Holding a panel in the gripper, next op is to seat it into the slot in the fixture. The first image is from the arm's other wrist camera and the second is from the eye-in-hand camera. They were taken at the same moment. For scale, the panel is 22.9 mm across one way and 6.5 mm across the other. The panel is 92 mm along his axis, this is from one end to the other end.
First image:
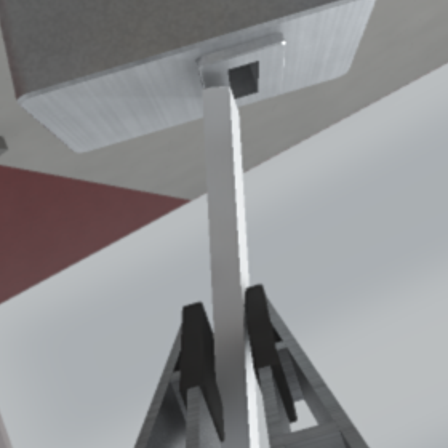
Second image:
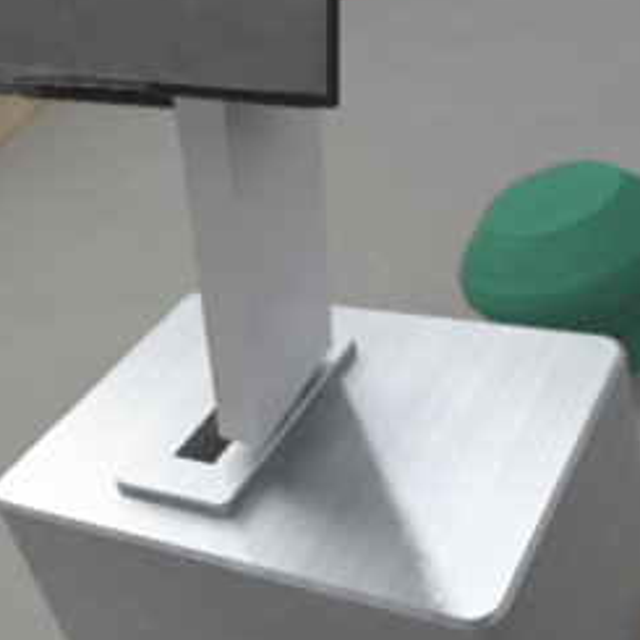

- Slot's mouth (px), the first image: (244, 81)
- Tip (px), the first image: (221, 100)
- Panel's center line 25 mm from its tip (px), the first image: (226, 199)
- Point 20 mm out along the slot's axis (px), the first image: (268, 157)
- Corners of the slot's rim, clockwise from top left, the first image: (227, 69), (258, 60), (258, 92), (231, 100)
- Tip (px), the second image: (279, 389)
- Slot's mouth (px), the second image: (239, 404)
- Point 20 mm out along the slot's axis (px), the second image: (199, 293)
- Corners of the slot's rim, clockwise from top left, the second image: (262, 351), (302, 356), (213, 465), (171, 456)
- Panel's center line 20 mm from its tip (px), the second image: (269, 280)
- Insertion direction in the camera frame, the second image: [0.22, 0.87, 0.45]
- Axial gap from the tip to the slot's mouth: 2.4 mm
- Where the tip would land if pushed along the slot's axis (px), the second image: (283, 402)
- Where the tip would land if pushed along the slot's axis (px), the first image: (218, 91)
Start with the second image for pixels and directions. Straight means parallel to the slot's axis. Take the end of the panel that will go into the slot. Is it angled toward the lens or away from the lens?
Away from the lens
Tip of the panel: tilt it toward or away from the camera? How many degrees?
Toward, 9°
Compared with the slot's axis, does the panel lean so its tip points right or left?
Left
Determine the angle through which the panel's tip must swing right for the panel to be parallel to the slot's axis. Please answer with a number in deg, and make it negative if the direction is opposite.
+10
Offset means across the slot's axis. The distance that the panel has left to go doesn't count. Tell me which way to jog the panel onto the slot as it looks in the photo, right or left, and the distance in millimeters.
Left, 6.1 millimeters
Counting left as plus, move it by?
6.1 mm
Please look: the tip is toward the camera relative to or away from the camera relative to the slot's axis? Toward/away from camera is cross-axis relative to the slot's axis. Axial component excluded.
Toward
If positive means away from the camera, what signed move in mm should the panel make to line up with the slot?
+3.4 mm
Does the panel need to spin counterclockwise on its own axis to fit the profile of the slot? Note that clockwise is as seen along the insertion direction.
No
